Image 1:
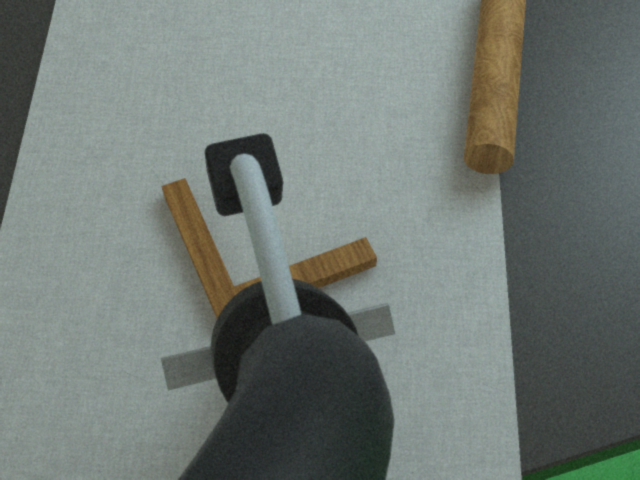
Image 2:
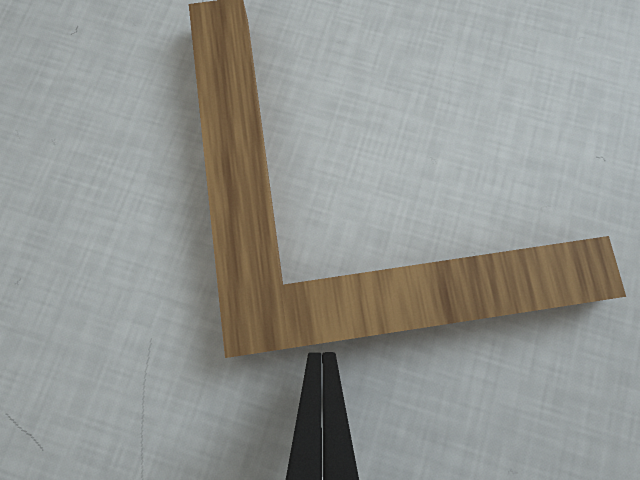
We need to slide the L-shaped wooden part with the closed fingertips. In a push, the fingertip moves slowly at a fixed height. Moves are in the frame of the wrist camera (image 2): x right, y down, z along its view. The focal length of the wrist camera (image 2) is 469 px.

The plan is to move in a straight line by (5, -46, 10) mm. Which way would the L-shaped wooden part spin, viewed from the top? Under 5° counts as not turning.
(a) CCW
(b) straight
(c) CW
b

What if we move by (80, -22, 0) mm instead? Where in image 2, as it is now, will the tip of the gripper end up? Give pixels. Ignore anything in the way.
(616, 295)
